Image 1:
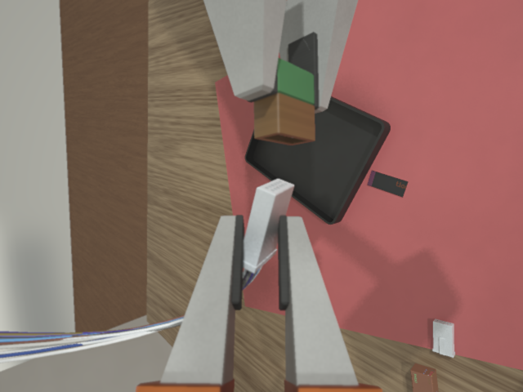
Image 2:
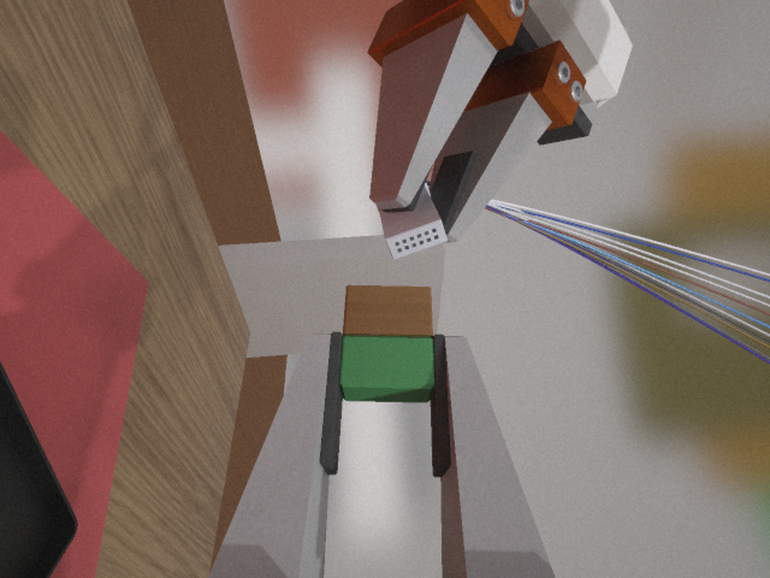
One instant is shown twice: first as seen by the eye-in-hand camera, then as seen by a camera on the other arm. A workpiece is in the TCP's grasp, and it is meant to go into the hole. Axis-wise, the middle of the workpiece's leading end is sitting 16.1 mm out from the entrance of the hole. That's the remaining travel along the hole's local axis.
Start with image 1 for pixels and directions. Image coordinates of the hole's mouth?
(285, 139)

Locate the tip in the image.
(276, 185)

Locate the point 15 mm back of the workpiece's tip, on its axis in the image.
(265, 226)

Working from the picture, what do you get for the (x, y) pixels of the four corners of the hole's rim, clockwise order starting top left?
(262, 138), (278, 134), (307, 140), (292, 144)

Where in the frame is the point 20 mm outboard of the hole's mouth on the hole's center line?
(286, 198)

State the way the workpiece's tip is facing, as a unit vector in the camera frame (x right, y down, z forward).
[0.23, -0.90, -0.37]

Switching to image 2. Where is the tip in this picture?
(416, 240)

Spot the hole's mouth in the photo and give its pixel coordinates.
(388, 298)

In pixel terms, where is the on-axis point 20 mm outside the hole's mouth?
(389, 232)

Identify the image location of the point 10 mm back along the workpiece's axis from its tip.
(411, 224)

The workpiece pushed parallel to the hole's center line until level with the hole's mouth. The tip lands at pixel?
(417, 295)

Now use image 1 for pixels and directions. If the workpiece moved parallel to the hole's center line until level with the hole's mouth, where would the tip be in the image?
(275, 135)

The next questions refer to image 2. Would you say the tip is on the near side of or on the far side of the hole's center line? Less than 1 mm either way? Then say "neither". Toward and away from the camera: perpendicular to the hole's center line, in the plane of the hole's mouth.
near side

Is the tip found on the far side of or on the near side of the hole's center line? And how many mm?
1.4 mm to the near side

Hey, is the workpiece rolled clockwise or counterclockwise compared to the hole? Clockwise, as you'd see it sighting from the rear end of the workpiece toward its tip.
clockwise

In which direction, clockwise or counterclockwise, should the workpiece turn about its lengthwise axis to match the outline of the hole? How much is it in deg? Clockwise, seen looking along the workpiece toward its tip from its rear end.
19° counterclockwise

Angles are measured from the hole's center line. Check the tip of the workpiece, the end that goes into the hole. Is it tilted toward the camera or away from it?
Toward the camera

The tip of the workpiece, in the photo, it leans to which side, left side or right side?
right

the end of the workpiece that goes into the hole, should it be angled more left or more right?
left

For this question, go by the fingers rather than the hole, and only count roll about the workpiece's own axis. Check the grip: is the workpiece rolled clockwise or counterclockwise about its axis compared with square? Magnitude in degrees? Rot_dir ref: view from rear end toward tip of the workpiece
28° counterclockwise
